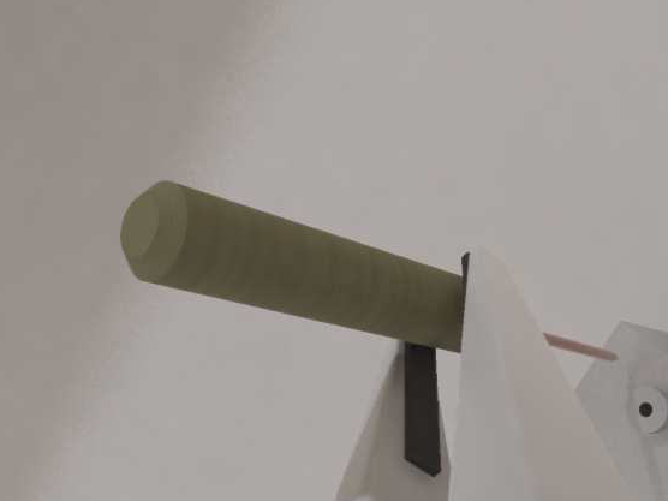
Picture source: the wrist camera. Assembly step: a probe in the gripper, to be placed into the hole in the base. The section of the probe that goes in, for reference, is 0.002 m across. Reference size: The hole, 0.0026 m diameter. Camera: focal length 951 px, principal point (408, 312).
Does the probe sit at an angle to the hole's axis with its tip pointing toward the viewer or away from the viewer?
Toward
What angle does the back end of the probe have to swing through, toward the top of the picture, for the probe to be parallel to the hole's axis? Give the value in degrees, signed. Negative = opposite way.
-3
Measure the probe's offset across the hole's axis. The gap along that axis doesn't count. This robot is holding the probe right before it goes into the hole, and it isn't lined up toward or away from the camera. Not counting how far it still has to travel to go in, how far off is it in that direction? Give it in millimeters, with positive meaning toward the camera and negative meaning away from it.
-6 mm
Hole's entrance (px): (645, 409)
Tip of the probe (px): (618, 358)
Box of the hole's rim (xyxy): [638, 402, 652, 417]
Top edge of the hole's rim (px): (646, 402)
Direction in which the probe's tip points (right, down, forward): [0.66, 0.17, 0.74]
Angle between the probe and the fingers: 61 degrees
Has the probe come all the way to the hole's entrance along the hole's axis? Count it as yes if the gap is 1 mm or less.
Yes
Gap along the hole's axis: 0 mm
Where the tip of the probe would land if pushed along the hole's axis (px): (618, 358)
